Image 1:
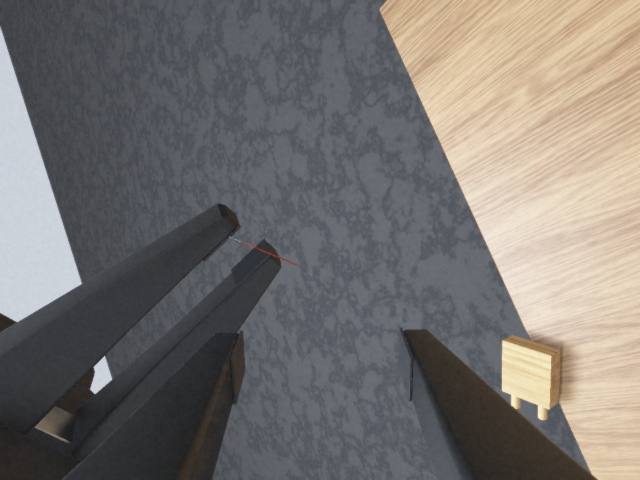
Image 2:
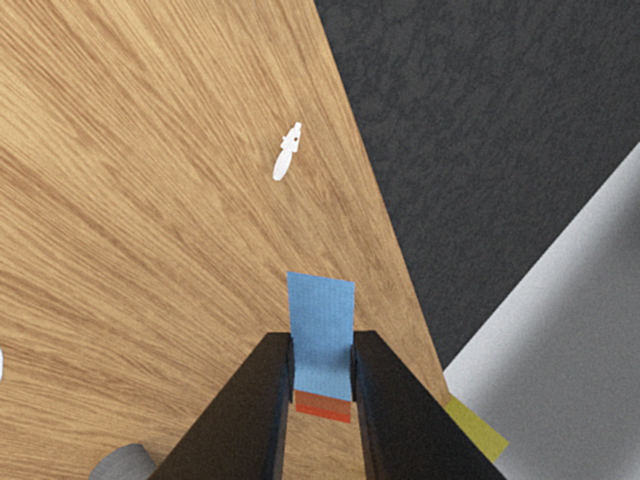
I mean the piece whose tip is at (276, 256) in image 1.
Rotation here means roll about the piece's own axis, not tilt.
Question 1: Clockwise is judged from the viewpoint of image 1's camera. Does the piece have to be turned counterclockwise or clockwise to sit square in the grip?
clockwise

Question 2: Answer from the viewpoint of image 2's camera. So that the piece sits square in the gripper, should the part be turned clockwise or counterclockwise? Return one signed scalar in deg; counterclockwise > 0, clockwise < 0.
16
